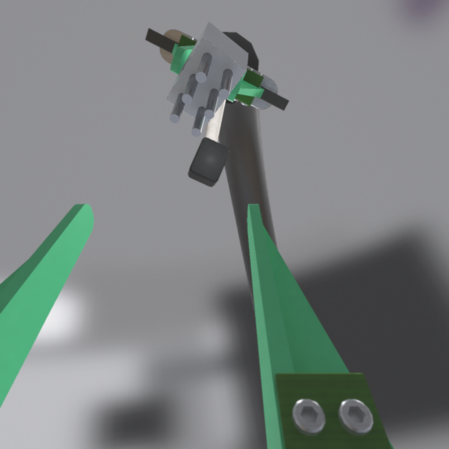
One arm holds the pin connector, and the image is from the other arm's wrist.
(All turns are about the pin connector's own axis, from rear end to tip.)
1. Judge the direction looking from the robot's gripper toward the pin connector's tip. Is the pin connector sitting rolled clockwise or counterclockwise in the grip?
Counterclockwise

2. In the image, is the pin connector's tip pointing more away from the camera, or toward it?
Toward
